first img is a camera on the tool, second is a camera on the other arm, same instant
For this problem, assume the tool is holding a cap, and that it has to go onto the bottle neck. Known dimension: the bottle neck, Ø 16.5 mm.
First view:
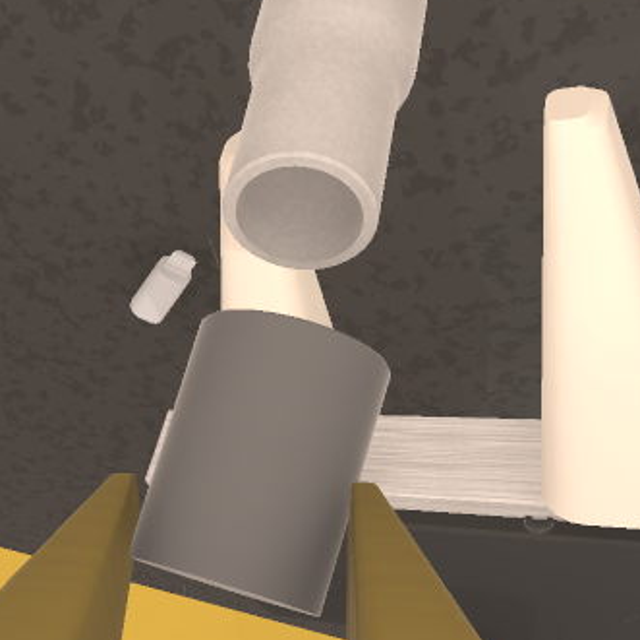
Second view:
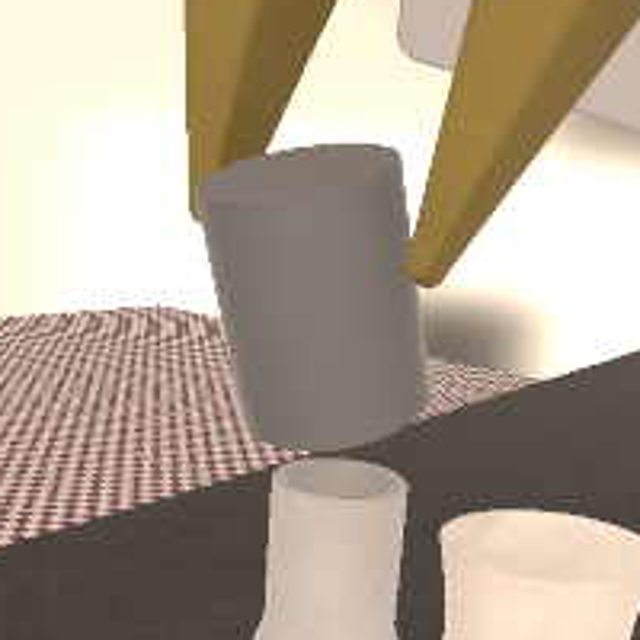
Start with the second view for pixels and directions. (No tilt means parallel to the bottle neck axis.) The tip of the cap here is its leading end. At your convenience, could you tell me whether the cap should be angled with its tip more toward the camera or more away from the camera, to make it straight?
Toward
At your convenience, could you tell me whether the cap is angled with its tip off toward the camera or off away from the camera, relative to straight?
Away
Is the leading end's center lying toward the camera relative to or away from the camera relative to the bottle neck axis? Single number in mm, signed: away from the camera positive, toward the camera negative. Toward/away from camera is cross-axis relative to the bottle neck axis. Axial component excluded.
-8.0
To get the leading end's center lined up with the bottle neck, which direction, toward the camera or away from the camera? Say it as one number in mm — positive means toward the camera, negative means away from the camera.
-8.0
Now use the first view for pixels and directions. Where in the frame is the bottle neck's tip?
(298, 217)
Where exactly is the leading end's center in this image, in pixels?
(294, 349)
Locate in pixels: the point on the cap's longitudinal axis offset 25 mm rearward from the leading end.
(226, 571)
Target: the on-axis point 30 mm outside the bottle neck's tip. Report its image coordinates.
(246, 460)
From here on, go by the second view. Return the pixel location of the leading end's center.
(336, 402)
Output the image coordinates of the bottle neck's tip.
(340, 477)
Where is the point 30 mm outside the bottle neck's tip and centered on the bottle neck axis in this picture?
(362, 229)
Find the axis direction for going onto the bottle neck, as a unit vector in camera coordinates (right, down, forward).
[-0.10, 0.98, 0.16]
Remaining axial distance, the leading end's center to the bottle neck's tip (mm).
11.1 mm
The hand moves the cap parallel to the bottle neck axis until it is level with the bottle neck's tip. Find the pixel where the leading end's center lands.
(328, 497)
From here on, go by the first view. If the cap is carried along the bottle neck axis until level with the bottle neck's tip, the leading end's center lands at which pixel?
(310, 271)
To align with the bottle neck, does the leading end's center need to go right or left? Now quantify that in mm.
left, 2.4 mm
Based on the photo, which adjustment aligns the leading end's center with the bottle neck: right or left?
left
